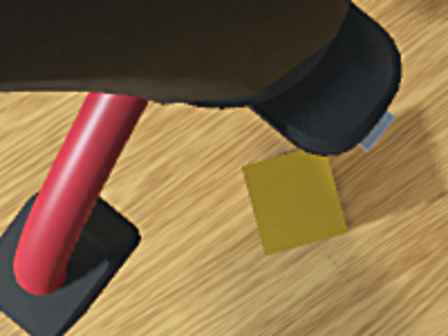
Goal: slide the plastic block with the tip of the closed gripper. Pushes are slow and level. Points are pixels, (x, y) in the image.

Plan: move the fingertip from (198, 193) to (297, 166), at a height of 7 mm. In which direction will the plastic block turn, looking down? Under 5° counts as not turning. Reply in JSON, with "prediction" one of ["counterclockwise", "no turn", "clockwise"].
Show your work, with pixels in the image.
In the image, it goes mostly right.
The center of mass is at (295, 199).
The push's line passes above the center of mass.
Pushing right, above the center of mass, turns it clockwise.
Answer: {"prediction": "clockwise"}
